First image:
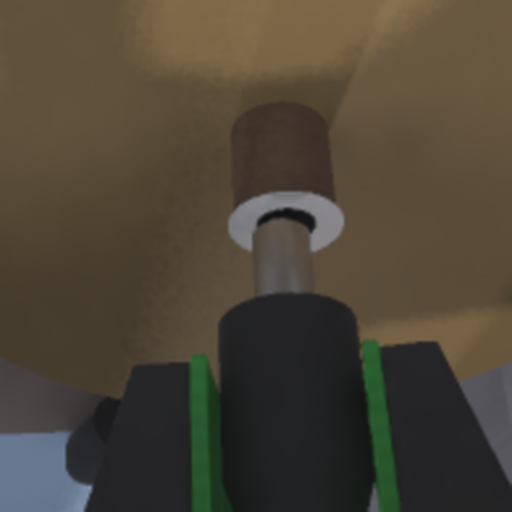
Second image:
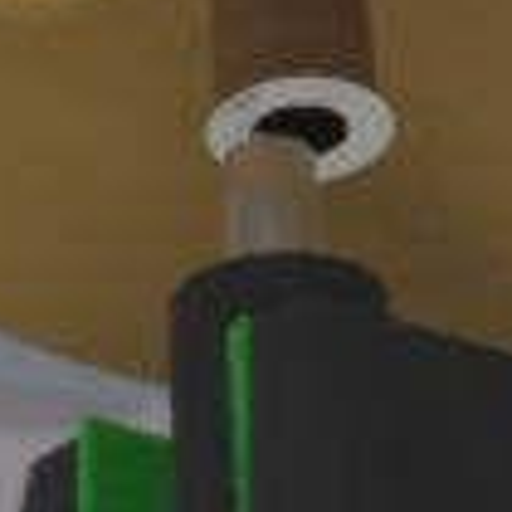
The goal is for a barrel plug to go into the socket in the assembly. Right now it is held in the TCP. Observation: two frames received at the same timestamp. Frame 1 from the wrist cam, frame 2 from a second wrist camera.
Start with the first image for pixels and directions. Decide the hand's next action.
Move the barrel plug 1 mm right and 2 mm to the far side. Then guide it straight in.
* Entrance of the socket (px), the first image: x=286, y=225
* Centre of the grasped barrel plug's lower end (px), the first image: x=280, y=230
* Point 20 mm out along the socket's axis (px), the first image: x=299, y=405
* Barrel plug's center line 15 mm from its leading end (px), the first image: x=290, y=365
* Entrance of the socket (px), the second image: x=300, y=131
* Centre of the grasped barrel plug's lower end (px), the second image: x=268, y=151
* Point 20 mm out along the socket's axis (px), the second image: x=326, y=421
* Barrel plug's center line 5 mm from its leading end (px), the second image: x=273, y=220
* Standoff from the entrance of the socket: 2 mm
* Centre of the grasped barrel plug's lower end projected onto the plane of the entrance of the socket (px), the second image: x=266, y=123
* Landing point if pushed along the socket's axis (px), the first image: x=279, y=212
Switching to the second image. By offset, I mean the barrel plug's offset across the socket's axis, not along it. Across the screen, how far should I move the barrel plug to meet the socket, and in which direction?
2 mm to the right
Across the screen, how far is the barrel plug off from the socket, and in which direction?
2 mm to the left
